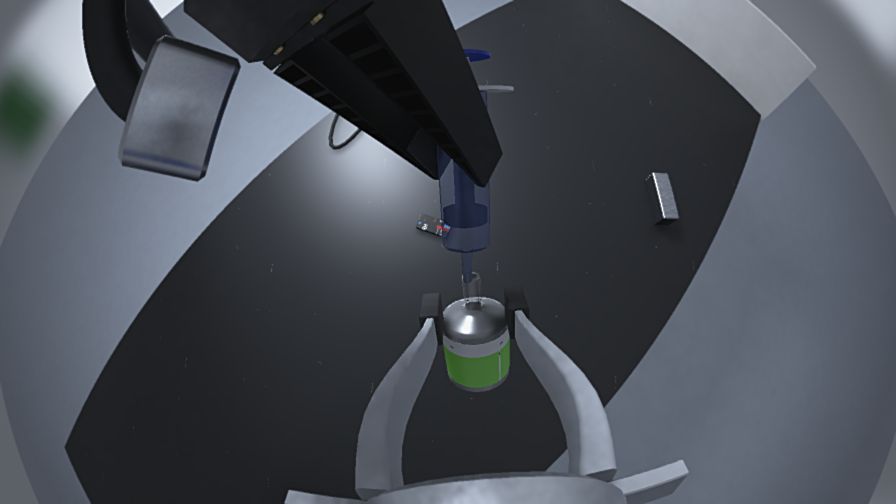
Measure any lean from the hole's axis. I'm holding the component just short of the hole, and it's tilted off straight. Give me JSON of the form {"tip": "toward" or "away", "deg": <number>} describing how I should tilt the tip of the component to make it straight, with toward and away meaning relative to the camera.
{"tip": "away", "deg": 2}
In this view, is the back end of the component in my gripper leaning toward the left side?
No
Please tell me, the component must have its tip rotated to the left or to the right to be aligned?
To the right.
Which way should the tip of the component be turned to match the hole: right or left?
Right
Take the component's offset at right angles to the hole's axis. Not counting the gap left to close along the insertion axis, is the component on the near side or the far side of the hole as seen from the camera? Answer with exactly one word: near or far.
near
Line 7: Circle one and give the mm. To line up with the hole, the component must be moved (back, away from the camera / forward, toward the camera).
Back, away from the camera, 5.1 mm
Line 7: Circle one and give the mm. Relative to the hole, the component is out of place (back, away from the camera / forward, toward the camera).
Forward, toward the camera, 5.1 mm
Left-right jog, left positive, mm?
-1.9 mm
